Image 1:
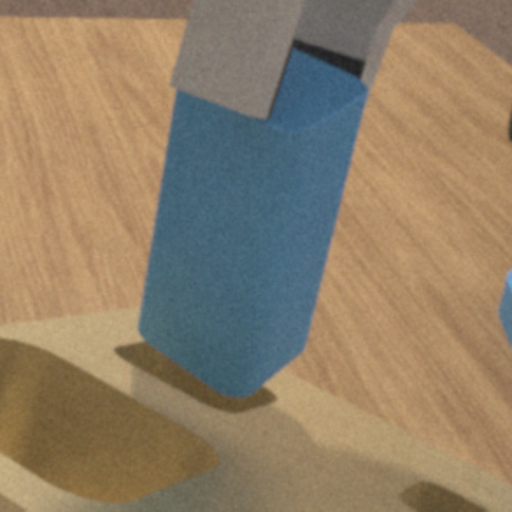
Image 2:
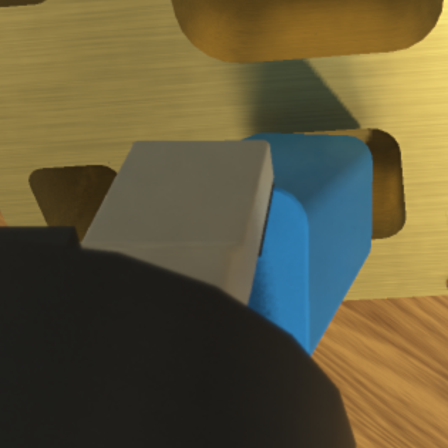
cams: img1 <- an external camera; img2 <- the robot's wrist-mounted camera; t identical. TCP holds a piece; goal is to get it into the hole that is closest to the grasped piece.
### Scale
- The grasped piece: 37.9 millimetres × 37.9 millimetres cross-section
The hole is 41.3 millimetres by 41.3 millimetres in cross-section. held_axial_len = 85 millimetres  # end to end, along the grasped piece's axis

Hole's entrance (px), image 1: (195, 373)
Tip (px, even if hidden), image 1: (221, 336)
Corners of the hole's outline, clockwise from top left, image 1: (102, 348), (168, 336), (286, 398), (228, 417)
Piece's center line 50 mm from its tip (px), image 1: (250, 192)
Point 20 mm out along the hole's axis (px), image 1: (216, 309)
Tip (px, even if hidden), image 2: (306, 200)
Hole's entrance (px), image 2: (335, 189)
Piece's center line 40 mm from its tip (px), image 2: (270, 231)
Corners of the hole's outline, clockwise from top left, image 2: (256, 135), (398, 126), (407, 237), (280, 244)
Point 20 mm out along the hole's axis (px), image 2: (332, 230)
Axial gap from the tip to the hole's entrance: 15 mm
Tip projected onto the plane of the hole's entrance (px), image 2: (310, 169)
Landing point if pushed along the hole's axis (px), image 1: (204, 387)
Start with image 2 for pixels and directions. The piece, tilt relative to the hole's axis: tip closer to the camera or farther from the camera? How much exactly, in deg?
Farther, 25°
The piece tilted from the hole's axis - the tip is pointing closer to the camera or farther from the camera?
Farther
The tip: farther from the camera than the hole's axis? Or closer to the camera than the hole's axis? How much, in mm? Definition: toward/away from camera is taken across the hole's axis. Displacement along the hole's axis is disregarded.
Closer, 6 mm
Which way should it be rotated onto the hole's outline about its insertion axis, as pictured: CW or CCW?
CCW
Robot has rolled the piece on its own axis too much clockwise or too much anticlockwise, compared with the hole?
clockwise
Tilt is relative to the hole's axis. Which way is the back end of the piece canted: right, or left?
It's canted left.
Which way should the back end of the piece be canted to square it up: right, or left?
It should be canted right.
